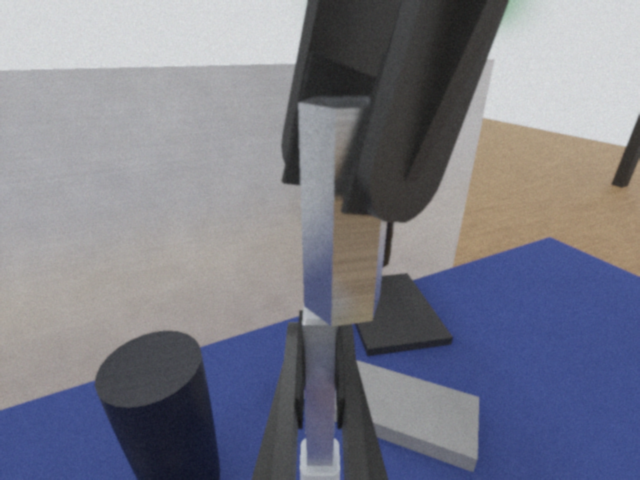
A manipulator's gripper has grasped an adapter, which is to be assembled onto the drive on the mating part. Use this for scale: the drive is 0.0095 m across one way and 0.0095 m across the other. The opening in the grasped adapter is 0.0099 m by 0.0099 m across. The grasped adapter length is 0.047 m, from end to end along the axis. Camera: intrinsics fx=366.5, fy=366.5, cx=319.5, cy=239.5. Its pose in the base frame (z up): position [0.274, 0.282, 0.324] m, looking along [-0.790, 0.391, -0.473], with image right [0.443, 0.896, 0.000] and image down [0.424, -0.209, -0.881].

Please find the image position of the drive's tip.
(319, 310)
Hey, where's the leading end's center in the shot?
(342, 302)
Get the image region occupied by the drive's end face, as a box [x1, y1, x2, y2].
[305, 301, 334, 319]
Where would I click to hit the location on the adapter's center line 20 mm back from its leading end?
(345, 229)
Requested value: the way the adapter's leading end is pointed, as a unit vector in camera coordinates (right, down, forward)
[0.00, 0.88, 0.47]
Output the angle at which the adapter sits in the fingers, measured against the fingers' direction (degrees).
18
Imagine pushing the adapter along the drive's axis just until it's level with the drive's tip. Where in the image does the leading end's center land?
(341, 333)
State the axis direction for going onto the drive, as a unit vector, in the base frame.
[0.00, 0.00, -1.00]
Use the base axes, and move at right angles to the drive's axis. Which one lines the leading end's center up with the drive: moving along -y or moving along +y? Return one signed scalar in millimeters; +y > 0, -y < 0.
-0.8
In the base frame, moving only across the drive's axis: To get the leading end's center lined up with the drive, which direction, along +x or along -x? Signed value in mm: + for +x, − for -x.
-10.8
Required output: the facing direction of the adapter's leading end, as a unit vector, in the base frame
[0.00, 0.00, -1.00]
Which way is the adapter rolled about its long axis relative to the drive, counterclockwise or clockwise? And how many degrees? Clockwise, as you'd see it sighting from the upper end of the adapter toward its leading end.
12° counterclockwise
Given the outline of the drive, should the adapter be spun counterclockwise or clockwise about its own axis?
Clockwise
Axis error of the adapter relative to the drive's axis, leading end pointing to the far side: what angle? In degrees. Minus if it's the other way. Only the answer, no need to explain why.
0
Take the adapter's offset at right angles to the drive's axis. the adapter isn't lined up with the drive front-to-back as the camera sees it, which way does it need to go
back, away from the camera
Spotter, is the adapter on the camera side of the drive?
Yes
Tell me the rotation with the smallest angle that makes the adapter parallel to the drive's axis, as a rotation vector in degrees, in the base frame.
[0, 0, 0]
